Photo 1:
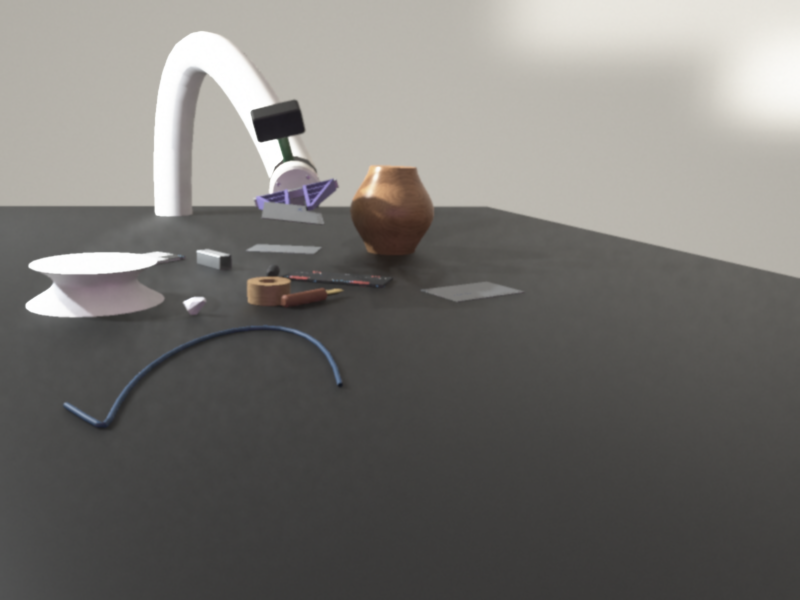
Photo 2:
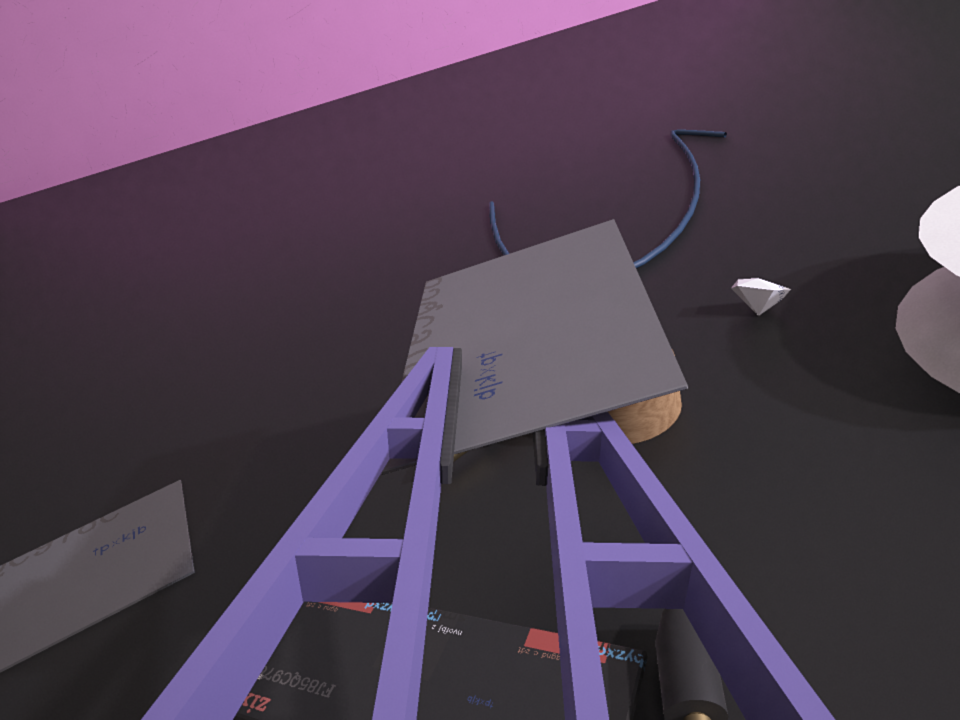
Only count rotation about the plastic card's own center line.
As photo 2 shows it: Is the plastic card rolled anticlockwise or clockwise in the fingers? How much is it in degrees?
Anticlockwise, 20°
